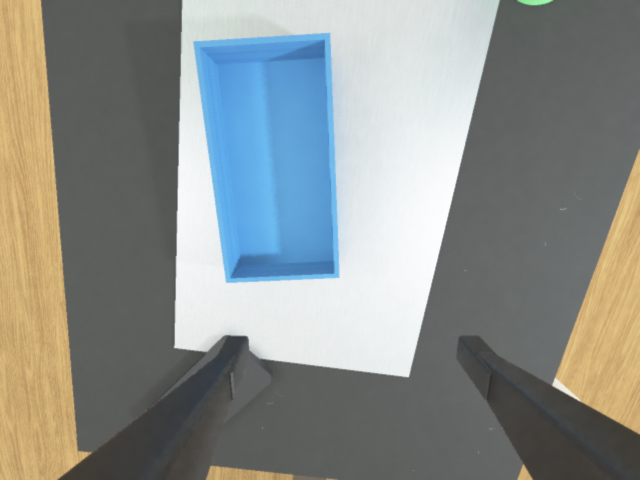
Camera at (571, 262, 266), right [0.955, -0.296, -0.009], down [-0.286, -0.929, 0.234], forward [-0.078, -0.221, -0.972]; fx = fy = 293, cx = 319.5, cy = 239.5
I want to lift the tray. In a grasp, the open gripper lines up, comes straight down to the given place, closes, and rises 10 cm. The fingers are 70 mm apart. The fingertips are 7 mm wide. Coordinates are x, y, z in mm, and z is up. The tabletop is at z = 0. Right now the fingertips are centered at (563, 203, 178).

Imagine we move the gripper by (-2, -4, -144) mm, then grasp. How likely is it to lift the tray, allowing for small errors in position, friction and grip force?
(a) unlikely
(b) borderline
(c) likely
b
